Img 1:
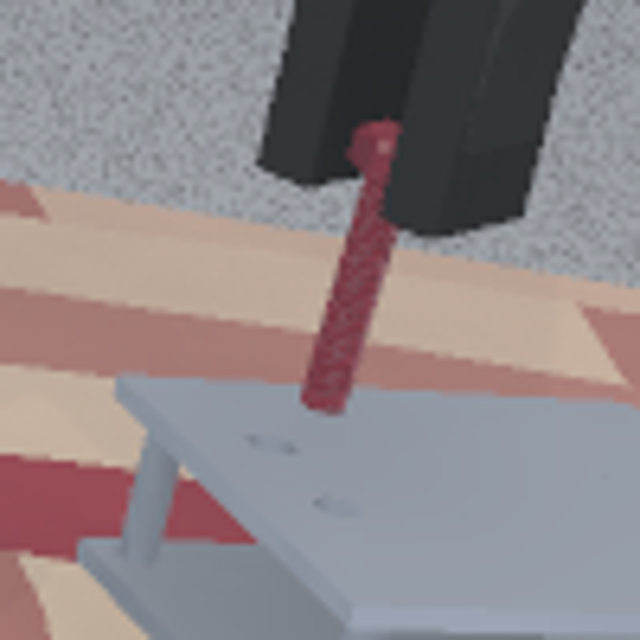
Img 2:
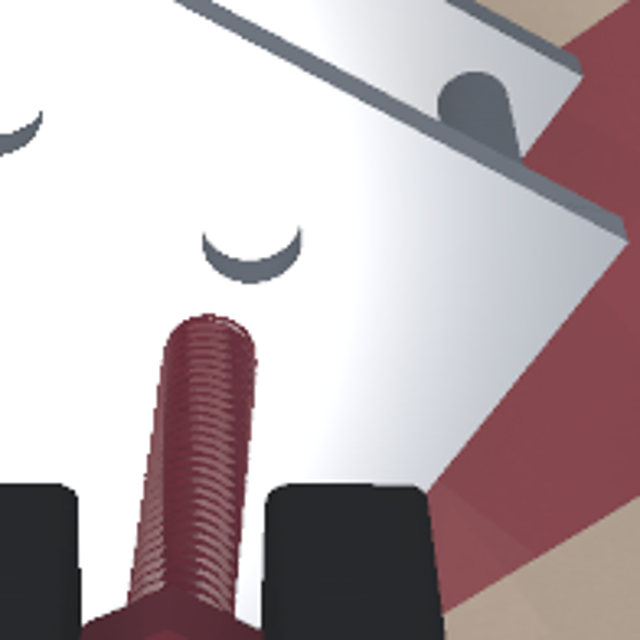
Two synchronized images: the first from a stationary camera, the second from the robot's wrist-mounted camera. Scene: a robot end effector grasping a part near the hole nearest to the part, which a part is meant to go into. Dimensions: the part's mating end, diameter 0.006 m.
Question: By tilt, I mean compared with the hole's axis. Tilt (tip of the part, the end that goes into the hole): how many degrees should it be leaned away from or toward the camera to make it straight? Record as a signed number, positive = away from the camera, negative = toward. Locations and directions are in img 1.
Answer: -4°
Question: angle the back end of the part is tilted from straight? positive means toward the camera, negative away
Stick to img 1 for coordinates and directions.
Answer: +4°
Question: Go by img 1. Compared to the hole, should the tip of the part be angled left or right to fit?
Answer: Right.
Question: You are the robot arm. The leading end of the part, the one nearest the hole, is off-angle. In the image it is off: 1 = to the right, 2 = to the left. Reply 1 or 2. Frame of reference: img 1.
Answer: 2
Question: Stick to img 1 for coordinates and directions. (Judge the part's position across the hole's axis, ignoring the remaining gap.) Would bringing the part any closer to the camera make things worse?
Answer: No
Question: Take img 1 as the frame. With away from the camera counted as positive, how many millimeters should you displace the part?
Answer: -3 mm
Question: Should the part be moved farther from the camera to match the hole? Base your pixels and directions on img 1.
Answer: No
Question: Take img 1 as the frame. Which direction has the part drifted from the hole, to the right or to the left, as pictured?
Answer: It has drifted to the right.
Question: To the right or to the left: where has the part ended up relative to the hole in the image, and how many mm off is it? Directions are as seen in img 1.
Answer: To the right, 5 mm
